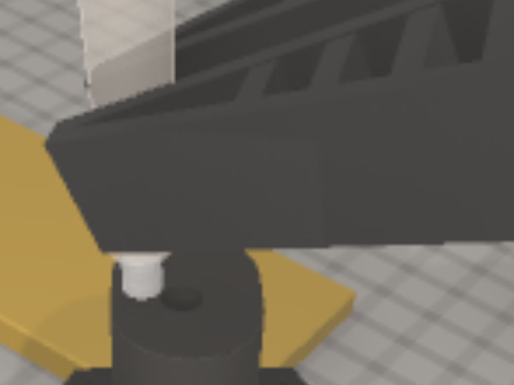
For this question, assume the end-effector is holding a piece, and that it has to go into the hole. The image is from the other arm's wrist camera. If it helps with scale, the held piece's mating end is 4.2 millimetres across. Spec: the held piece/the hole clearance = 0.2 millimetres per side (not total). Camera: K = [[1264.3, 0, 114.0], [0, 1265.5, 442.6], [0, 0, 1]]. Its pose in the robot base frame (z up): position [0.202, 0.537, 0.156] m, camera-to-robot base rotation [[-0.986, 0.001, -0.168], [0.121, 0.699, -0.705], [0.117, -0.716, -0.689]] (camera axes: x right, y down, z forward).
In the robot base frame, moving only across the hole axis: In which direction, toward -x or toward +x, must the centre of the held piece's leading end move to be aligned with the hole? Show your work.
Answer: Move to the right ≈ 4.2 mm, along [-0.98, 0.16, 0.12]
Move away from the viewer ≈ 0.7 mm, along [-0.16, -0.99, -0.01]
x: 4.2 × -0.98 + 0.7 × -0.16 = -4.2 mm
So: -x
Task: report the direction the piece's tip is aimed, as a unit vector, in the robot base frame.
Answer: [-0.16, 0.10, -0.98]
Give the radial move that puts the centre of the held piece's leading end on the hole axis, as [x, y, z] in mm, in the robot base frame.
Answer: [-4.2, 0.0, 0.5]
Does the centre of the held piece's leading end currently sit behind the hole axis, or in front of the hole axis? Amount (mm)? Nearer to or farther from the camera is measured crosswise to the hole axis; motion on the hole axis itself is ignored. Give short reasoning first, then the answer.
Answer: Tip at (142, 288), hole at (182, 298)
Gap along the axis ≈ 1.7 mm
Pushed straight in, it lands at (142, 301)
Its miss has a component of 3.8 px toward the viewer
Scale that way ≈ 5.65 px/mm
Offset = 3.8 / 5.65 = 0.7 mm
So: in front, 0.7 mm
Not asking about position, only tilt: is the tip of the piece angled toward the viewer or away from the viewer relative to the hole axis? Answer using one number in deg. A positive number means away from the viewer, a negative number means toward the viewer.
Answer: -4
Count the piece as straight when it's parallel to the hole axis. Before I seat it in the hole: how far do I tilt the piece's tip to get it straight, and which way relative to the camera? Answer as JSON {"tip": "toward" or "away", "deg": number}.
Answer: {"tip": "away", "deg": 4}
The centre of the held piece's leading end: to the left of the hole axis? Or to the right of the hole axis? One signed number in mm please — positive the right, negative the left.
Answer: -4.2
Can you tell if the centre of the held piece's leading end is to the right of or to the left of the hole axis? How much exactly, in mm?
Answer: left, 4.2 mm
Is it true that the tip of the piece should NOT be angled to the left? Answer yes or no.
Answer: no
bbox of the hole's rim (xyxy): [161, 286, 203, 311]
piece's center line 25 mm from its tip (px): (130, 60)
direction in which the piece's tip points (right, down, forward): [0.06, 0.77, 0.64]
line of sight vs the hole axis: 53°
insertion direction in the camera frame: [0.01, 0.73, 0.68]
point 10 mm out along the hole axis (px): (185, 218)
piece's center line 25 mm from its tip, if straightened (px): (144, 67)
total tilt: 5°
